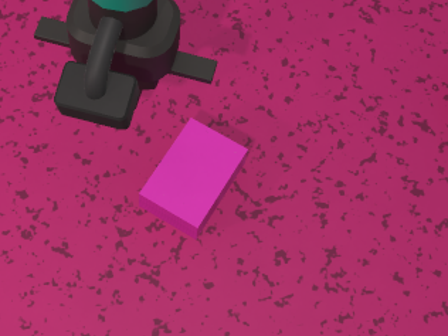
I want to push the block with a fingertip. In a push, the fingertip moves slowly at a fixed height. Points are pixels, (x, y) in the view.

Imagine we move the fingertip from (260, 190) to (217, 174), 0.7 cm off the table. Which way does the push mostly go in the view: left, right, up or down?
left

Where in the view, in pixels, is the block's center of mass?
(193, 177)

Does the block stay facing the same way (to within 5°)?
No.
